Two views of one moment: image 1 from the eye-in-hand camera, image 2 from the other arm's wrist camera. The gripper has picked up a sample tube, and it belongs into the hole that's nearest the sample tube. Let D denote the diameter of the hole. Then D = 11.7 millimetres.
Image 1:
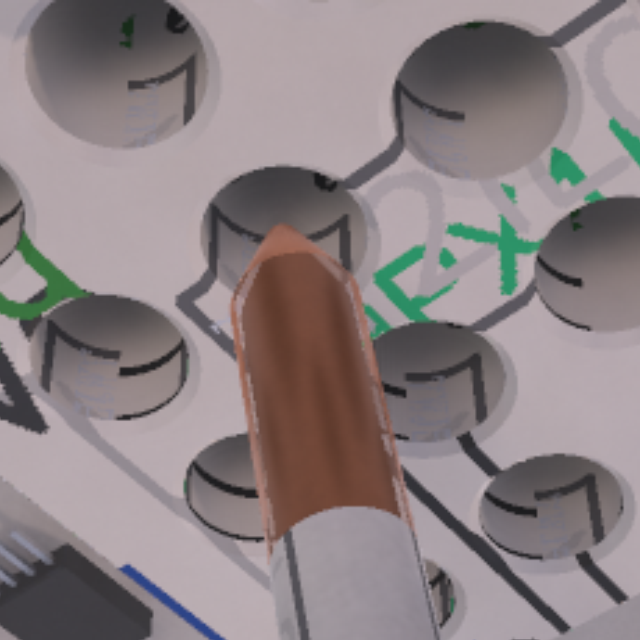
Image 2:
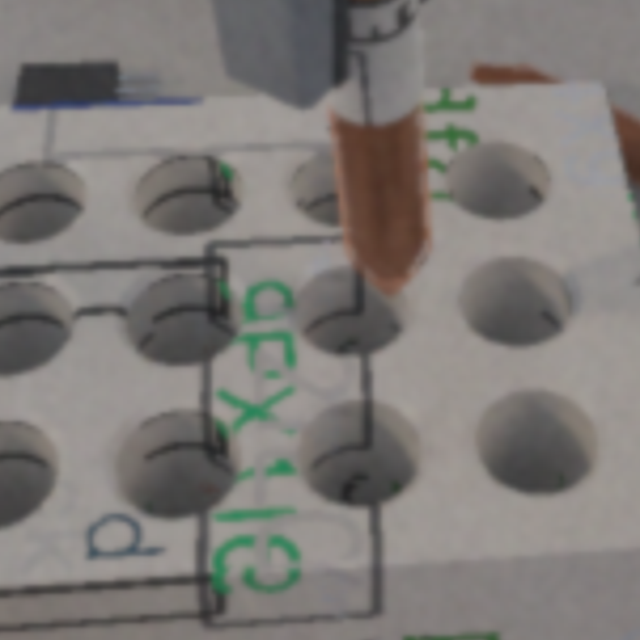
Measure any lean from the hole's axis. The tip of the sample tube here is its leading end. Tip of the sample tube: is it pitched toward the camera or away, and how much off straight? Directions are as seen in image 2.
Away, 5°

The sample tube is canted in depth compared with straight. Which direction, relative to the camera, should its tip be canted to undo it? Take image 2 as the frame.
Toward the camera

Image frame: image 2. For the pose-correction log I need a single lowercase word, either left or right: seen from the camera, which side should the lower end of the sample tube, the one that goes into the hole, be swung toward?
left

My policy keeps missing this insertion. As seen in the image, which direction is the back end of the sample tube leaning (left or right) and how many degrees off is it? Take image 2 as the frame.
Left, 4 degrees

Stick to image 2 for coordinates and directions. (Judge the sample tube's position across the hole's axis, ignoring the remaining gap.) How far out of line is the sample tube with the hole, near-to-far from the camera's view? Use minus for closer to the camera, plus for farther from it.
-3 mm

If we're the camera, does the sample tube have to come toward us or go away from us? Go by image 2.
away from us

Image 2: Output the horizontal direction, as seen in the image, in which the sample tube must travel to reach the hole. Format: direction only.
left

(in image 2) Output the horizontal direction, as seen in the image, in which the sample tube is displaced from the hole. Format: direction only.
right

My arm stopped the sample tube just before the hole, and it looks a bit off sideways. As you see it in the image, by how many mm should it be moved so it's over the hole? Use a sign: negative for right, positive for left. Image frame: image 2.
+4 mm
